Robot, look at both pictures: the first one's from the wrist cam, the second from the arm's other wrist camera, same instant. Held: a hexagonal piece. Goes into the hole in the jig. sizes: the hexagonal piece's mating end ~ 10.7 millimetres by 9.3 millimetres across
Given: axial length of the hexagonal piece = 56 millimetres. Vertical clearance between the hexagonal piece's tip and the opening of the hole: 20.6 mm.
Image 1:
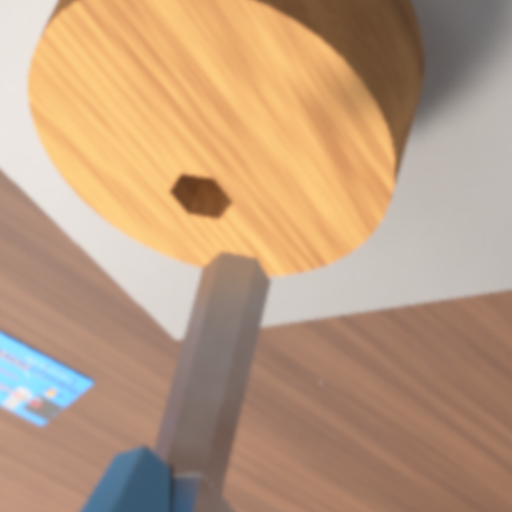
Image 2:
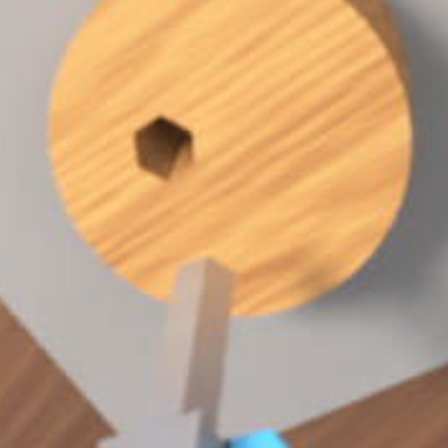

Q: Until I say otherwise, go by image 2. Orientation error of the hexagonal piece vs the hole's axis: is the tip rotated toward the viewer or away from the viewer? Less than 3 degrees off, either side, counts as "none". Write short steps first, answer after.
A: If it were straight, the hexagonal piece would be seen about 32° from end-on
It's seen about 36° from end-on
Its rear end leans 36 - 32 = 4° away from the viewer, so its tip points toward the viewer
Answer: Toward
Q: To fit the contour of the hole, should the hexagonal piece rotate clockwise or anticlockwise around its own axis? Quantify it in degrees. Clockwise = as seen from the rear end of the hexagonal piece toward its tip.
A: 8 degrees anticlockwise
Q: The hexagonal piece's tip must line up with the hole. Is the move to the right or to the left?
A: Left
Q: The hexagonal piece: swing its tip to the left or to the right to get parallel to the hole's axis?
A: Right
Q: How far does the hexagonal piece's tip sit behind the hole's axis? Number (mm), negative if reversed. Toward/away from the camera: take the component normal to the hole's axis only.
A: +8.6
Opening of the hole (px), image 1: [200, 196]
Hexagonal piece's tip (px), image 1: [236, 274]
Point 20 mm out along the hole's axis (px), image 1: [165, 291]
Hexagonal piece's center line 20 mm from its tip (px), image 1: [209, 384]
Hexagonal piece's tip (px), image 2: [205, 283]
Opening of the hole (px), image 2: [164, 149]
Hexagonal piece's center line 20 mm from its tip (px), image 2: [192, 365]
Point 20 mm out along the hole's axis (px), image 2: [140, 204]
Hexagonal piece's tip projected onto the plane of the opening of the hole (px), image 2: [222, 221]
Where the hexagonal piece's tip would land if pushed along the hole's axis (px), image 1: [272, 169]
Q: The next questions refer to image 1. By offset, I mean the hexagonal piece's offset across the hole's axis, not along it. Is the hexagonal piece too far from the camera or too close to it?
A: Too close to the camera, by 12.8 mm.
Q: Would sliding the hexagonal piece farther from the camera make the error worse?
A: No
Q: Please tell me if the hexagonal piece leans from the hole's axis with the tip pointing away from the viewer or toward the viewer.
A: Away
